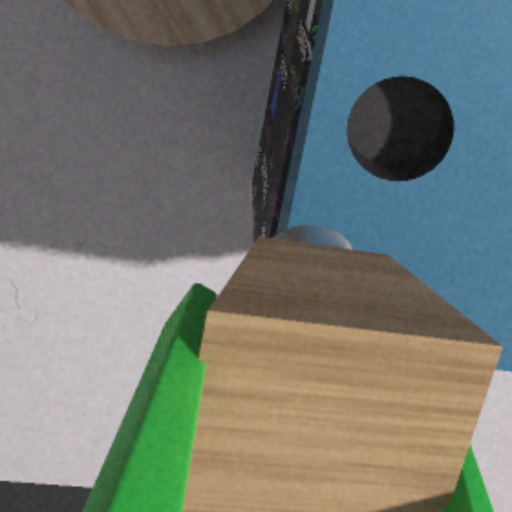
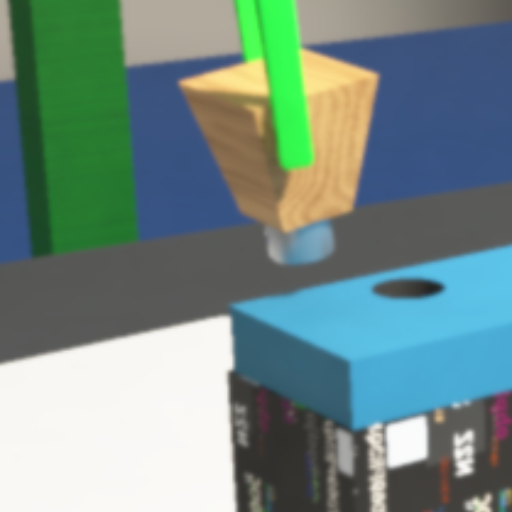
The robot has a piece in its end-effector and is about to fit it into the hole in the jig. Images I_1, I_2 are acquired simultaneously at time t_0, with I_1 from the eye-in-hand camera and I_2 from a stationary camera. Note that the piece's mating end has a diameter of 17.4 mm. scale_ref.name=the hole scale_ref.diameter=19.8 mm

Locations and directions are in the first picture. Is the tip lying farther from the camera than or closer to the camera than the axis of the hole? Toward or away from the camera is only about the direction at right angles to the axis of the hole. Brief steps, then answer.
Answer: The first picture: tip at (307, 266), hole at (401, 129)
The second picture: tip at (302, 252), hole at (408, 288)
Let g be the gap along the axis, d the offset away from the first picture's camera, and s the offset to the right in the first picture
s ≈ -23.4 mm
In the first picture it looks 12.3 mm out along the axis: 0.3 g + 0.93 d + 0.21 s = 12.3
In the second picture it looks 10.1 mm out along the axis: 0.96 g - 0.26 d - 0.13 s = 10.1
Solving: g = 11.4 mm, d = 14.8 mm
Final answer: farther
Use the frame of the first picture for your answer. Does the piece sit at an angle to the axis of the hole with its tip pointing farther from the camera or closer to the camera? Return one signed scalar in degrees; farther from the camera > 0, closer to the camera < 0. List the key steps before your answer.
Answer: If it were straight, the piece would be seen about 23° from end-on
It's seen about 30° from end-on
Its rear end leans 30 - 23 = 7° farther from the camera, so its tip points closer to the camera
Final answer: -7
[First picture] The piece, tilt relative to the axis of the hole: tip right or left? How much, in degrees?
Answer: 2° right
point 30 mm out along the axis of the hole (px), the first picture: (430, 180)
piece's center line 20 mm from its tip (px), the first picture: (315, 330)
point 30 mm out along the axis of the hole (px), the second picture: (404, 179)
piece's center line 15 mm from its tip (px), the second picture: (294, 199)
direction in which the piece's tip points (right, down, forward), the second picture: [0.07, 0.89, 0.45]
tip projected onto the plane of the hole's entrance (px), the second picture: (304, 293)
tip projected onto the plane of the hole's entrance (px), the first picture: (303, 242)
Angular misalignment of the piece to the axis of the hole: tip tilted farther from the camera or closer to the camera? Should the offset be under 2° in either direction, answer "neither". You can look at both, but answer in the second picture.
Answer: farther
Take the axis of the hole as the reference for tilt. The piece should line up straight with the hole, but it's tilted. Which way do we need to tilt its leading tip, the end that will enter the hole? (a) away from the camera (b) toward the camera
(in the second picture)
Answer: b
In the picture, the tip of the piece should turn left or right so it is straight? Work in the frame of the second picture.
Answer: left
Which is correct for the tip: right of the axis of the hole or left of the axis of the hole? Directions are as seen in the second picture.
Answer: left
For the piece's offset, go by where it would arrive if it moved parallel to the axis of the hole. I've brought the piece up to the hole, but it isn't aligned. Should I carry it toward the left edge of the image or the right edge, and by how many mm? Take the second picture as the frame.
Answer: The right edge, 27.7 mm
